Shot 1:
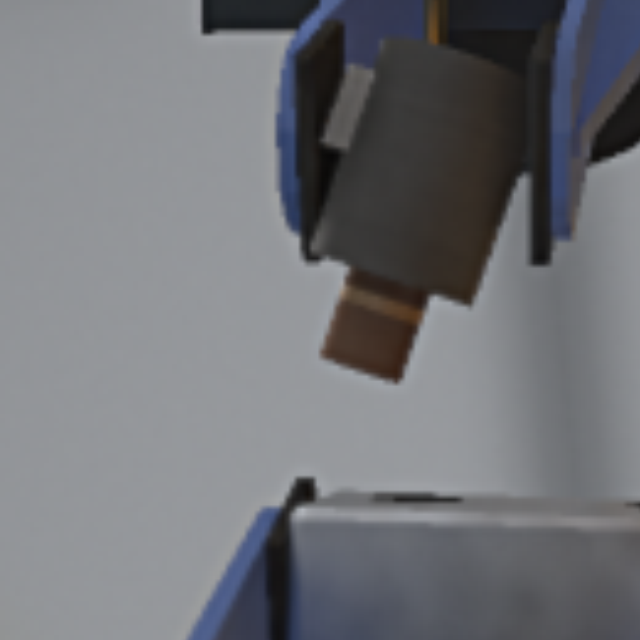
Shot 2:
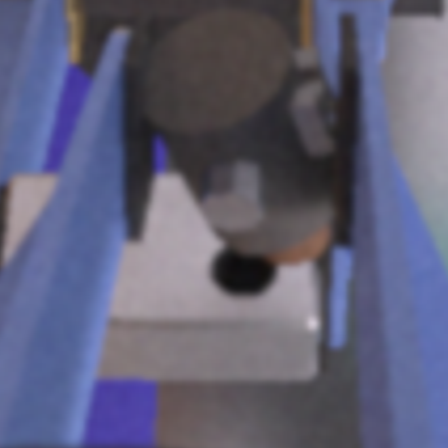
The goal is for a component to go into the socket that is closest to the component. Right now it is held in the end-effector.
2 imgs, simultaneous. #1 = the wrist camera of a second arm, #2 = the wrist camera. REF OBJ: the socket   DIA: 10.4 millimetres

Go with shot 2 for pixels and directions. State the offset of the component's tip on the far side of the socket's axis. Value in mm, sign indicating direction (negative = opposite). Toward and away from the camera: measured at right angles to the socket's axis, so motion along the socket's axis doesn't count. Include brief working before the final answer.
Shot 2: tip at [295, 239], socket at [244, 269]
Shot 1: tip at [359, 370], socket at [417, 498]
Let g be the gap along the axis, d the offset away from shot 2's camera, and s the offset to the right in shot 2
s ≈ 7.4 mm
In shot 2 it looks 4.1 mm out along the axis: 0.56 g + 0.83 d - 0.03 s = 4.1
In shot 1 it looks 14.2 mm out along the axis: 1.0 g - 0.07 d + 0.01 s = 14.2
Solving: g = 13.8 mm, d = -4.1 mm
Final answer: -4.1
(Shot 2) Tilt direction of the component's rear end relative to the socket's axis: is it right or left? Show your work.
Tip at [295, 239]
30 mm back along its center line: [227, 101]
If it were straight, that would be at [301, 96]
The difference has a component of 73.1 px left
At about 8.16 px/mm, that's 73.1 / 8.16 = 9.0 mm
Its rear end leans asin(9.0 / 30) = 17° that way, so its tip points right
Final answer: left
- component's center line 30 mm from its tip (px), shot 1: [448, 116]
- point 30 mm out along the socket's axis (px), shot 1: [425, 223]
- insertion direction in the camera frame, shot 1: [-0.03, 1.00, 0.09]
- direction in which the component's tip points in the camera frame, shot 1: [-0.33, 0.94, 0.10]
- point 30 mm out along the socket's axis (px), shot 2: [242, 141]
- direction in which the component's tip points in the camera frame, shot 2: [0.28, 0.67, 0.68]
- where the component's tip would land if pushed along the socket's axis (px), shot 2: [293, 293]
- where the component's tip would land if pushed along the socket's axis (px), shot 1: [356, 493]
